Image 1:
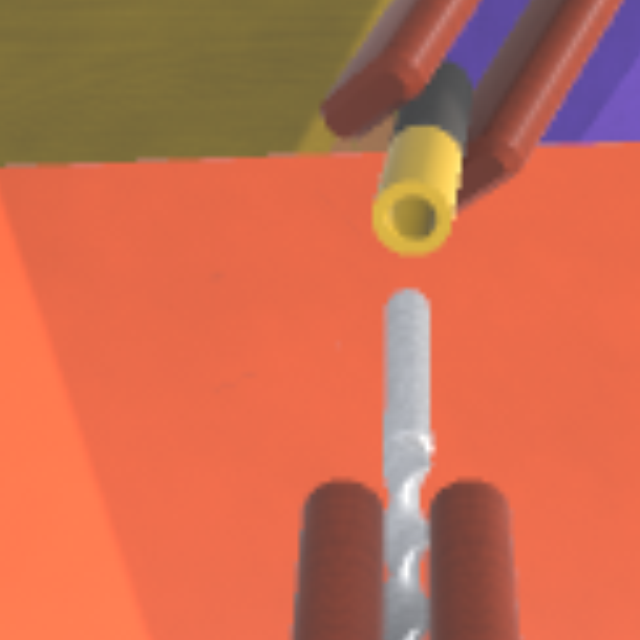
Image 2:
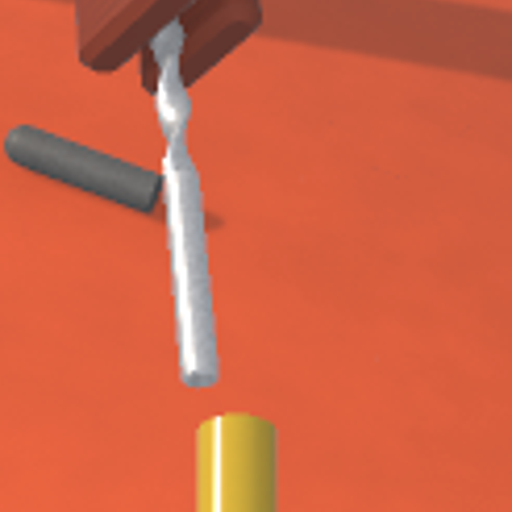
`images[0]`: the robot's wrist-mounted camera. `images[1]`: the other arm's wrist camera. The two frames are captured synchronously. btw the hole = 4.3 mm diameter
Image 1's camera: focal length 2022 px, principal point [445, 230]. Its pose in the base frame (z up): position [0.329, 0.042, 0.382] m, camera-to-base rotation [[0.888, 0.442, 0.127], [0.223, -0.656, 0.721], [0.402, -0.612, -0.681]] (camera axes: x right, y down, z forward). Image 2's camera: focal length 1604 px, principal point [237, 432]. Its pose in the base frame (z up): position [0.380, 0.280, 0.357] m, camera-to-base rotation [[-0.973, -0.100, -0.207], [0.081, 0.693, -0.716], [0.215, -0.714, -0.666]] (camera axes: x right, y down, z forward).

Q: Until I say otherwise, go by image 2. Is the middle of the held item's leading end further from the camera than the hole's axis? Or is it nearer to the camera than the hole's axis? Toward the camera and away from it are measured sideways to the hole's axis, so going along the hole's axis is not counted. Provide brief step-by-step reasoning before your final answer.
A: Image 2: leading end at [200, 381], hole at [237, 431]
Image 1: leading end at [407, 306], hole at [411, 218]
Let g be the gap along the axis, d the offset away from image 2's camera, and s the offset to the right in image 2
s ≈ -3.5 mm
In image 2 it looks 4.9 mm out along the axis: 0.9 g - 0.44 d - 0.01 s = 4.9
In image 1 it looks 7.6 mm out along the axis: 0.4 g + 0.81 d - 0.44 s = 7.6
Solving: g = 7.3 mm, d = 3.9 mm
Final answer: Further
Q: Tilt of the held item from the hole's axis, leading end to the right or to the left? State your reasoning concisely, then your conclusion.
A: Leading end at [200, 381]
30 mm back along its center line: [176, 127]
If it were straight, that would be at [203, 129]
The difference has a component of 27.2 px to the left
At about 9.51 px/mm, that's 27.2 / 9.51 = 2.9 mm
Its rear end leans asin(2.9 / 30) = 6° that way, so its leading end points to the right
Final answer: Right
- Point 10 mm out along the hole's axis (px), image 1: [402, 264]
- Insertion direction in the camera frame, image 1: [0.07, -0.40, 0.91]
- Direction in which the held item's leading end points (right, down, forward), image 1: [-0.02, -0.44, 0.90]
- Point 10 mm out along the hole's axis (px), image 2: [237, 337]
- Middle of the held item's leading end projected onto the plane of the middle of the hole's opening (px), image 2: [200, 449]
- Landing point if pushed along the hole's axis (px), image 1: [414, 271]
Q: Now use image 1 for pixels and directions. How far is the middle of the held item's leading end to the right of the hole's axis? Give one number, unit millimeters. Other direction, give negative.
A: 1.2
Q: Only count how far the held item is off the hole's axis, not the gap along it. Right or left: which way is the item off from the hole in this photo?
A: It's off to the right.
